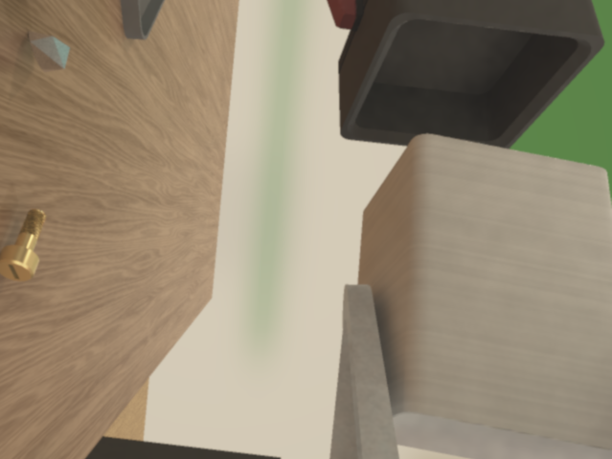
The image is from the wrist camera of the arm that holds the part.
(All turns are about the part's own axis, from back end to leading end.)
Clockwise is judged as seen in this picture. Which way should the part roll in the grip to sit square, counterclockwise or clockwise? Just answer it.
Counterclockwise
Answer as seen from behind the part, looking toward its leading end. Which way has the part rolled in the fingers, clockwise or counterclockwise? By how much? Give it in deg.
10° clockwise
